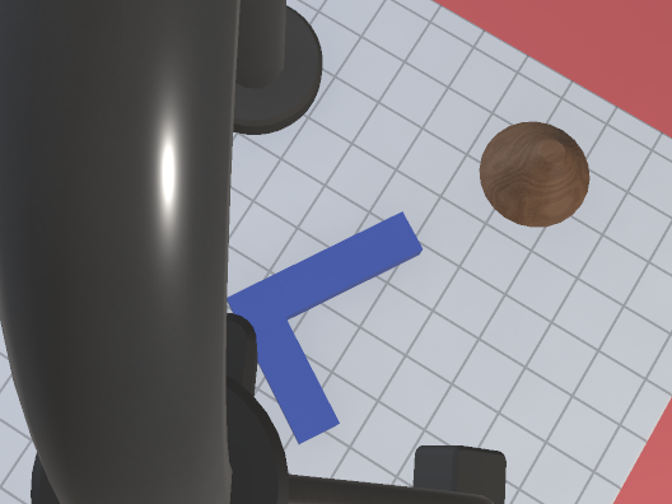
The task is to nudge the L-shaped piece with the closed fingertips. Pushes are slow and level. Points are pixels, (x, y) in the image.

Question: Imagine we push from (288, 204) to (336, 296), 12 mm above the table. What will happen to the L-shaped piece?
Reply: It slides, and turns clockwise by about 20° (seen from above).
